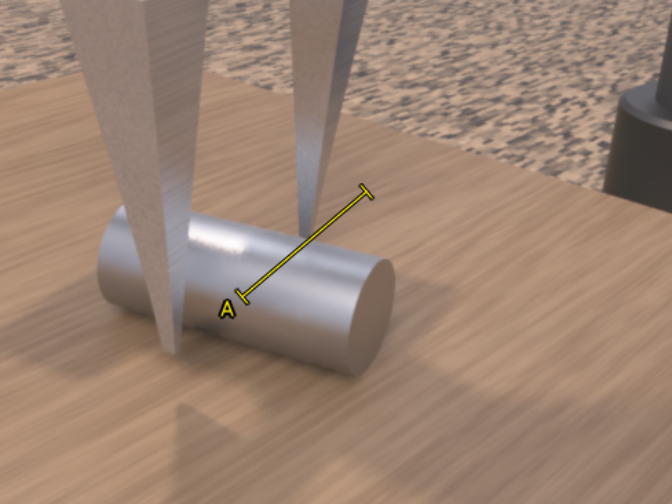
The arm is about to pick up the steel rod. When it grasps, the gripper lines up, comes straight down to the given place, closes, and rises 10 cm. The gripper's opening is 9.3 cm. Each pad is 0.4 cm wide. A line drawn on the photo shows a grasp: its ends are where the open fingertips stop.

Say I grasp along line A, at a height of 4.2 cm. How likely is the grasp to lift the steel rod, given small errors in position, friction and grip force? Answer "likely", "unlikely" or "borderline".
unlikely
